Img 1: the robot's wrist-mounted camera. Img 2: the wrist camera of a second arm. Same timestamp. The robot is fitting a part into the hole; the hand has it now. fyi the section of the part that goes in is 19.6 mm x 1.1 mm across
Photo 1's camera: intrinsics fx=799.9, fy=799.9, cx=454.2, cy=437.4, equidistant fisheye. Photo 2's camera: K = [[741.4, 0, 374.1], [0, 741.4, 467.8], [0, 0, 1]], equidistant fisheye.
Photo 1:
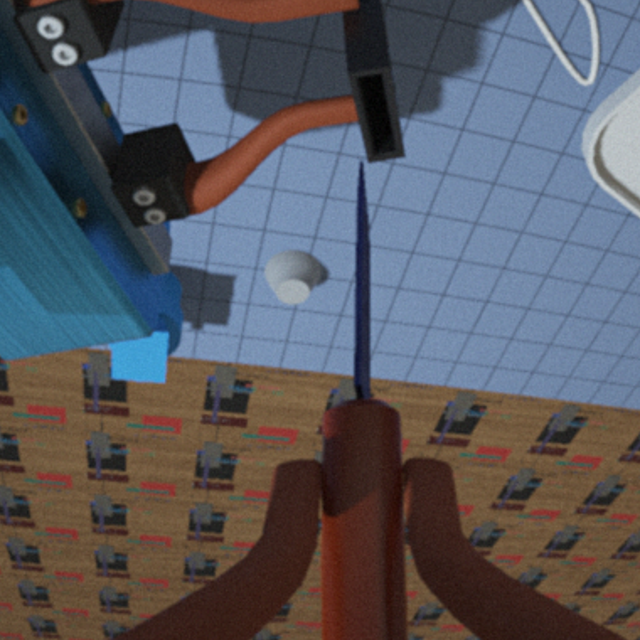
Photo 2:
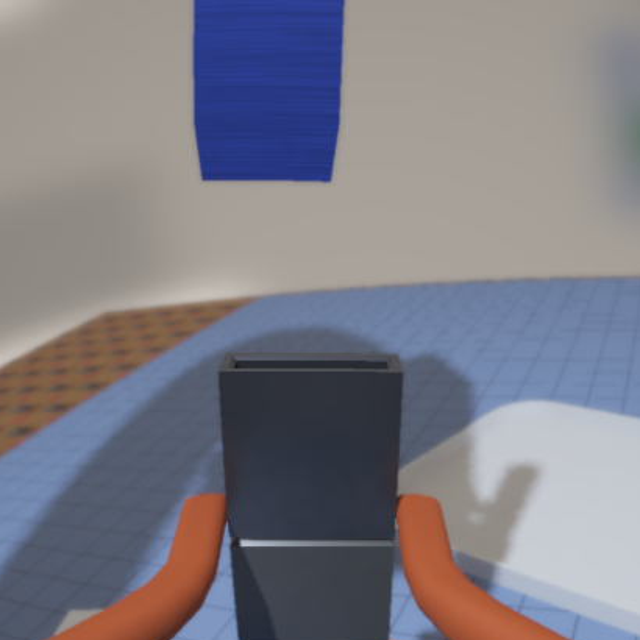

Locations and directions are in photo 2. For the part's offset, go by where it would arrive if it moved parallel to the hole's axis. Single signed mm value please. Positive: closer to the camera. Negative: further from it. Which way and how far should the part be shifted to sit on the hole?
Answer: -3.6

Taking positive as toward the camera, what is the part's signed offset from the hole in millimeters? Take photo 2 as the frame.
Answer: +3.6 mm

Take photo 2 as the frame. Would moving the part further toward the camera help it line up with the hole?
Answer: No

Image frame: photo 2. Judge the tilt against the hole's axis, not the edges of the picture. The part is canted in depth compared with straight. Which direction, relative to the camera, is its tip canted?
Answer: Away from the camera

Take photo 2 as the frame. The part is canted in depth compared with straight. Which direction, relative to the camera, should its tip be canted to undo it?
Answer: Toward the camera

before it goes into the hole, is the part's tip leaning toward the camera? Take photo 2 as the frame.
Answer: no

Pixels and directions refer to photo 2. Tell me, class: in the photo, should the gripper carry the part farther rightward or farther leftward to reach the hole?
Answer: It should carry it farther rightward.
